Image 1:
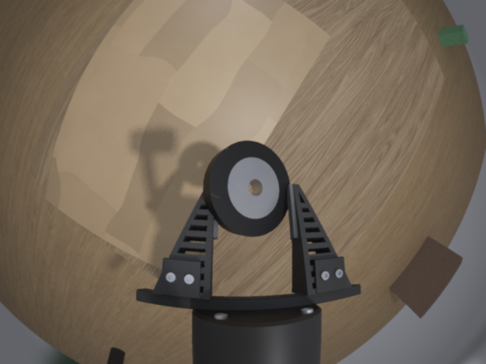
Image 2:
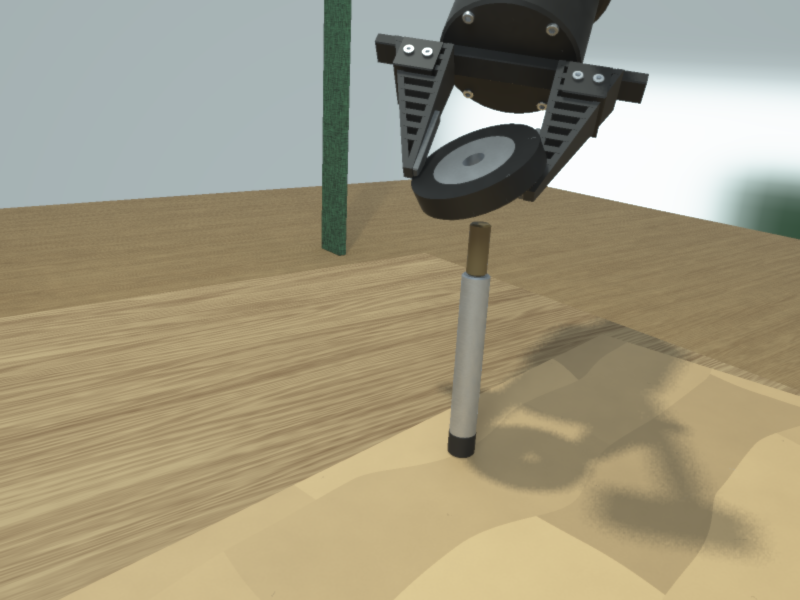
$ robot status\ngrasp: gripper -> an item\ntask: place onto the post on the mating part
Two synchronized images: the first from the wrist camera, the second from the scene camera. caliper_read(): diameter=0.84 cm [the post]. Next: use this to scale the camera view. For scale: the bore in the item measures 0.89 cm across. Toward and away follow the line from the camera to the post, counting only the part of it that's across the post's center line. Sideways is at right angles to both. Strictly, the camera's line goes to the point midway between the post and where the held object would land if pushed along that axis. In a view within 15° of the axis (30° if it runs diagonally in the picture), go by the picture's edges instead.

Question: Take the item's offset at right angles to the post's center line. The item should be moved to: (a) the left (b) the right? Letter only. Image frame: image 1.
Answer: a
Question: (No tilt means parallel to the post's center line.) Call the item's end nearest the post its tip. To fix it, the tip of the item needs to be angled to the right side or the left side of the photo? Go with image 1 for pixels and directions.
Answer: It needs to be angled to the right side.
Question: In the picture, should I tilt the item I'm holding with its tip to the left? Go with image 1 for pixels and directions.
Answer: No
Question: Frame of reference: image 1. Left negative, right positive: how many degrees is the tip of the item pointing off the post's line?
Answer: -29.9°
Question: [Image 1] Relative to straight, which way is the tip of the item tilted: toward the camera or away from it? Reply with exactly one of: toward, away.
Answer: away
